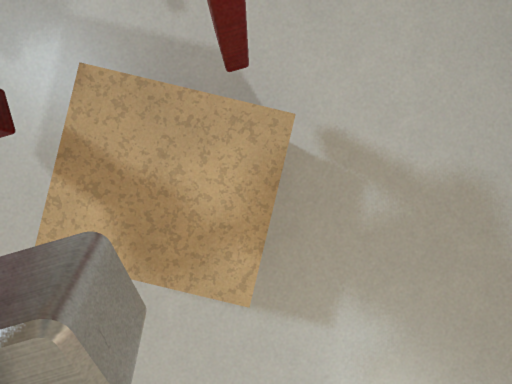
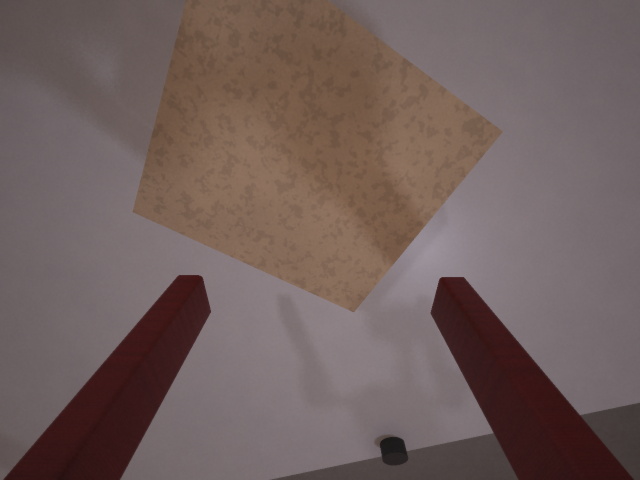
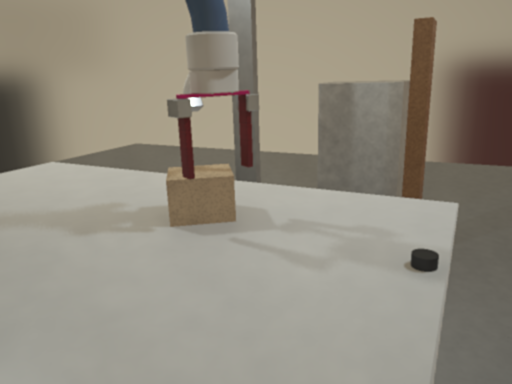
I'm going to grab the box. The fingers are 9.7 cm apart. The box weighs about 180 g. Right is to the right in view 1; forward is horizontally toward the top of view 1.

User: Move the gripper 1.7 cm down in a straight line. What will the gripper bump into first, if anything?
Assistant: Nothing
